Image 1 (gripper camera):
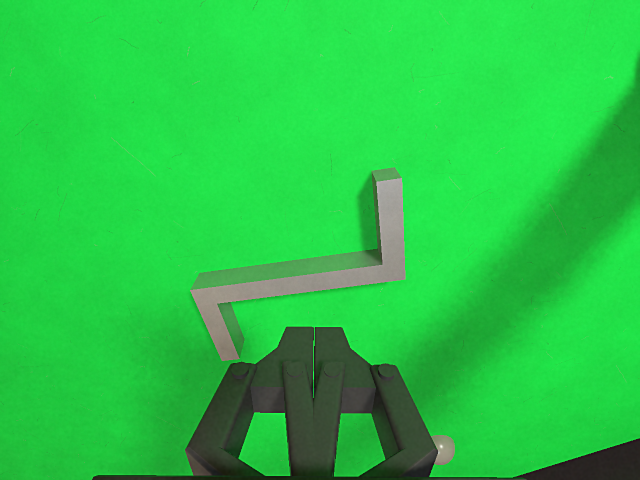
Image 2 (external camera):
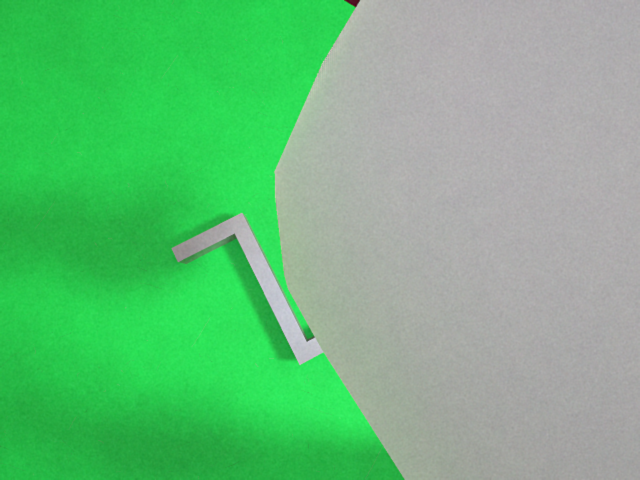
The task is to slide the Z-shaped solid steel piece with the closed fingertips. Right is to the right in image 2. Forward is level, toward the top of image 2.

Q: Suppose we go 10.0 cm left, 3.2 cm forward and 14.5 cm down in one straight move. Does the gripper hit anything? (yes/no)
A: yes
